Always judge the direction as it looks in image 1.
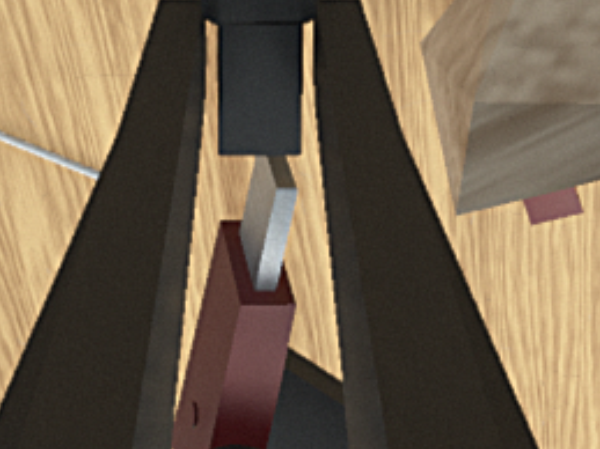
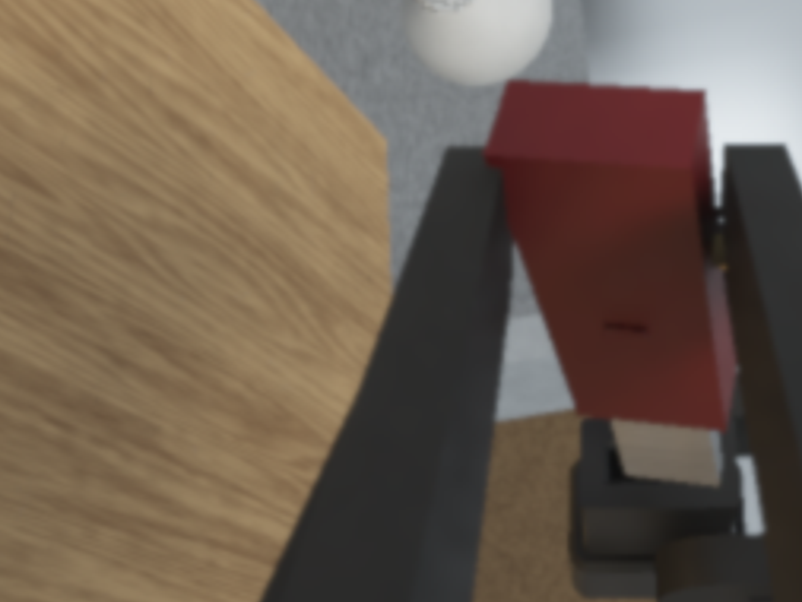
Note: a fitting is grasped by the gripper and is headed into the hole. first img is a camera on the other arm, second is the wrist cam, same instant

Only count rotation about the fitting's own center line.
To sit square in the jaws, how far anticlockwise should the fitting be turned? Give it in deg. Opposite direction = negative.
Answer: -12
